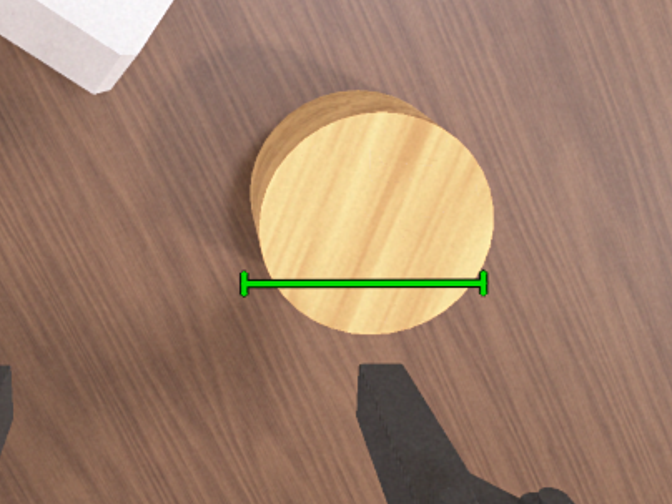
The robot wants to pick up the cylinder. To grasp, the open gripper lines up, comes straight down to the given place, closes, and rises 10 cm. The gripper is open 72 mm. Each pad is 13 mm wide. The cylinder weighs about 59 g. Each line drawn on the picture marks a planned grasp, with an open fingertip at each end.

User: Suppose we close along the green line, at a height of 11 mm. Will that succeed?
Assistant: No.
